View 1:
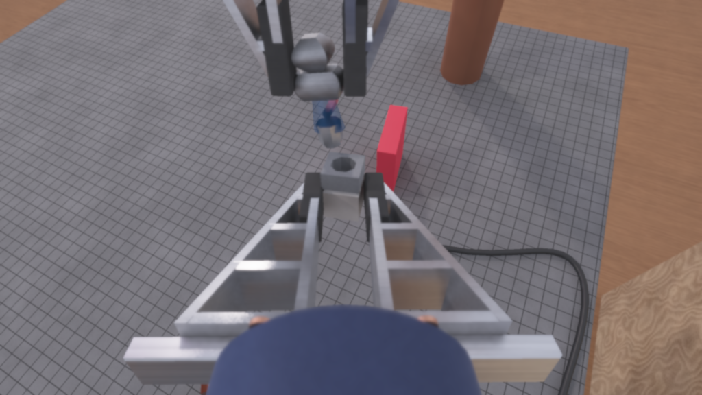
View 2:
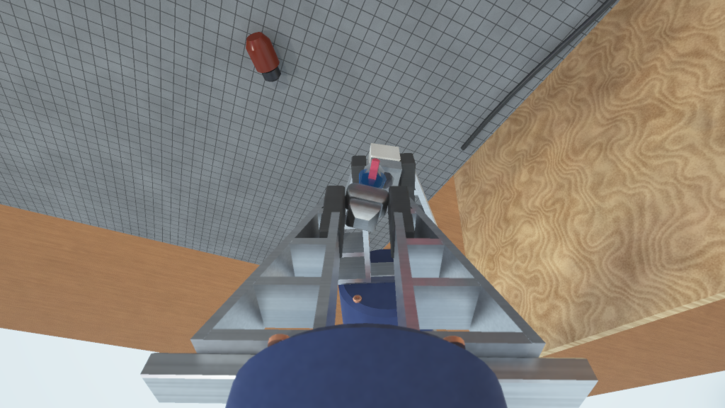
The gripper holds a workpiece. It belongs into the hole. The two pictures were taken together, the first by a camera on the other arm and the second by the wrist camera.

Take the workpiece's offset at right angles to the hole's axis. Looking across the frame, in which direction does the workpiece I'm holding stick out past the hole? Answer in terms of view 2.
To the left.
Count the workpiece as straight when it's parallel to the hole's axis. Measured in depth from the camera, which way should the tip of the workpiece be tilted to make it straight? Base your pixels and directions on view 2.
Toward the camera
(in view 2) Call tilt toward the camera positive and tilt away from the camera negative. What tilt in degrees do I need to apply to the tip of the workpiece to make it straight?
+2°
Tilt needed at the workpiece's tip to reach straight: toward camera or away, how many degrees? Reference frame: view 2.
Toward, 2°
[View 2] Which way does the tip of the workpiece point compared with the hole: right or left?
Right
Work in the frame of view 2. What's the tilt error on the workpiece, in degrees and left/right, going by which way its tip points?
8° right
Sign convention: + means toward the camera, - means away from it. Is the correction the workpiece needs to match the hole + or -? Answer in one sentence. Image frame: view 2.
The correction is -.
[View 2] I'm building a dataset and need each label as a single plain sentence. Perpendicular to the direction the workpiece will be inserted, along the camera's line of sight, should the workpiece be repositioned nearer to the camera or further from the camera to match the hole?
It should be repositioned further from the camera.
